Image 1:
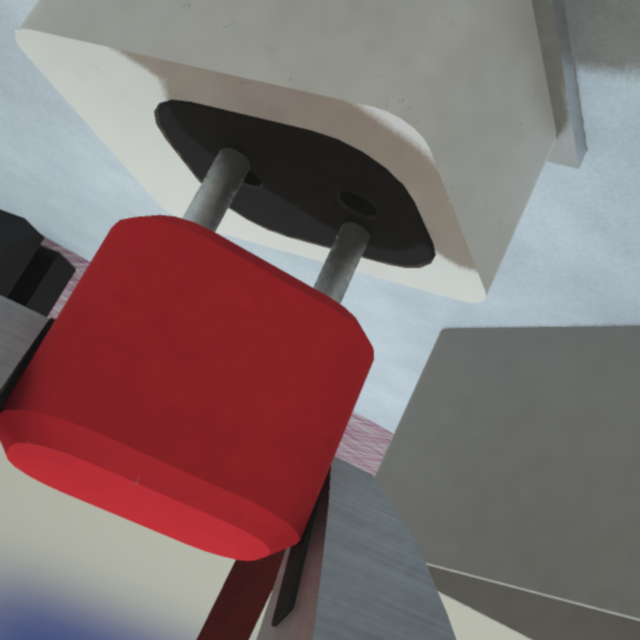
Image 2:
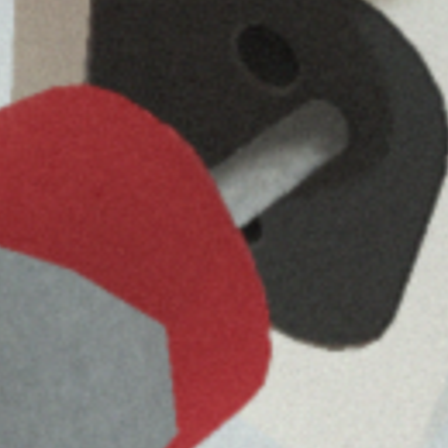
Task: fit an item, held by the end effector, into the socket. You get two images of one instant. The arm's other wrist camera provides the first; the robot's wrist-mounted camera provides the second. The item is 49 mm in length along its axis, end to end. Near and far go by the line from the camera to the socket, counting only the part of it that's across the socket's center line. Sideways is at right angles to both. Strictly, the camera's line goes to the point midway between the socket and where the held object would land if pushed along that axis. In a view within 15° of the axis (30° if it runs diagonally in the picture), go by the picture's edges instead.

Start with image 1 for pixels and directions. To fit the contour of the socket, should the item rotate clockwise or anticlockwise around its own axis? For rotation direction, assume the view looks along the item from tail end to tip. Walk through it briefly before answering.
Across its tip, its midline runs from (222,148) to (369,237)
Matched to the socket, that would run from (226,183) to (373,205)
So it's rolled about 41° clockwise
=> Anticlockwise
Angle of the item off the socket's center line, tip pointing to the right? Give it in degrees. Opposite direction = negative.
-1
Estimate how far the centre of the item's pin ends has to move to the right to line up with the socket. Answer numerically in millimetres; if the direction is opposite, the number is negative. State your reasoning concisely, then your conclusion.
Tip at (298,194), socket at (298,190)
Gap along the axis ≈ 0.5 mm
Pushed straight in, it lands at (299,191)
Its miss has a component of 1.5 px to the right
Scale that way ≈ 7.42 px/mm
Offset = 1.5 / 7.42 = 0.2 mm
=> -0.2
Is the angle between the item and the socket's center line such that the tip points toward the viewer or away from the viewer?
Away
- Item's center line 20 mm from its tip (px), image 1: (240,309)
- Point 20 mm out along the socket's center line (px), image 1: (233,310)
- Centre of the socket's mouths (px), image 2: (247,144)
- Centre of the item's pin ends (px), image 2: (245,147)
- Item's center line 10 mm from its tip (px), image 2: (161,206)
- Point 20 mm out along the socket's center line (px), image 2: (91,303)
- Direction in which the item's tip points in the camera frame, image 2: [0.75, -0.42, 0.51]
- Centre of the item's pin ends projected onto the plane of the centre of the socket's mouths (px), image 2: (249,143)
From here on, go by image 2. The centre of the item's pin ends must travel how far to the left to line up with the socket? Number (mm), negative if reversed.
0.0
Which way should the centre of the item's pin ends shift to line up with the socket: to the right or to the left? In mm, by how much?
0.0 mm
